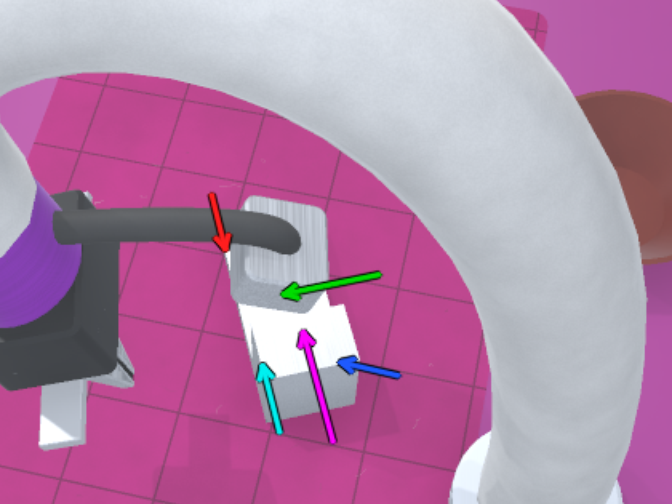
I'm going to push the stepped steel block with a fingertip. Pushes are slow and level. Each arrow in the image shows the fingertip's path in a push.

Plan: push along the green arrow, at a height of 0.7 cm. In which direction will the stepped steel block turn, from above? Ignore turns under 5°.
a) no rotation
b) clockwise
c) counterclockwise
c
